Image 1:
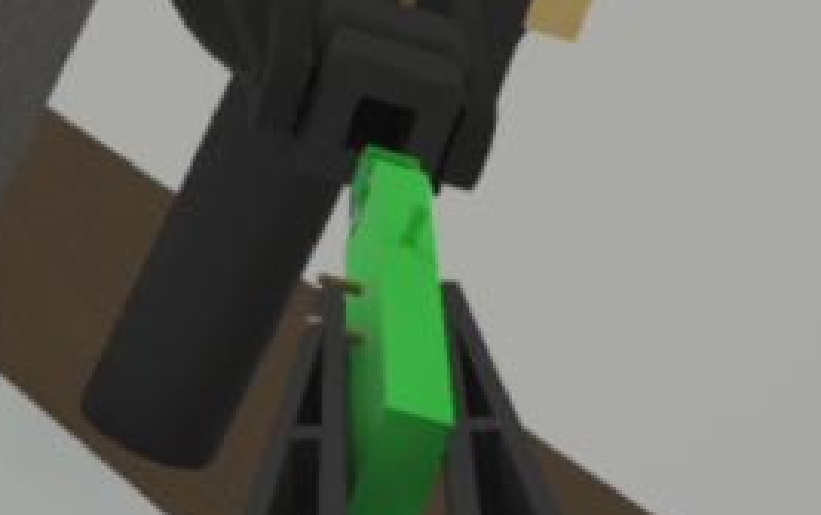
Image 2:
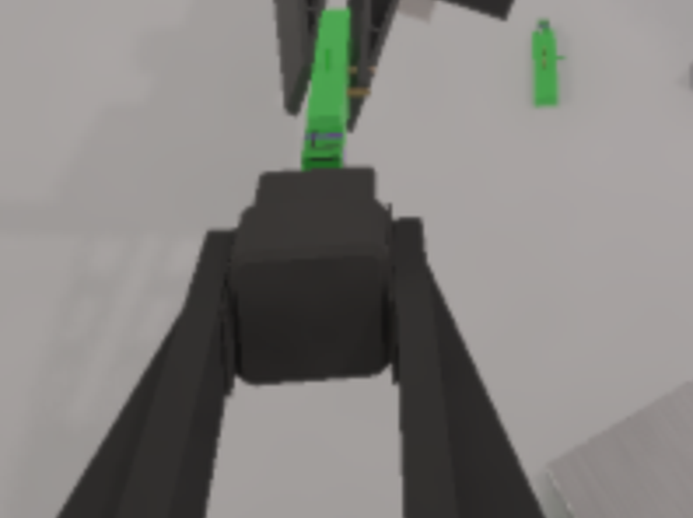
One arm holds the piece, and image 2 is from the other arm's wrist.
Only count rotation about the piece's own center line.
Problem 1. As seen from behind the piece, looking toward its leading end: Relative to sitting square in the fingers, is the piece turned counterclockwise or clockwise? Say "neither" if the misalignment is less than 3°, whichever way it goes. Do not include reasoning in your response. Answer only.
Clockwise
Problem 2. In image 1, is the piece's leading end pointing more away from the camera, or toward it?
Away
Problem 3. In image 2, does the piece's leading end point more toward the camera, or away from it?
Toward
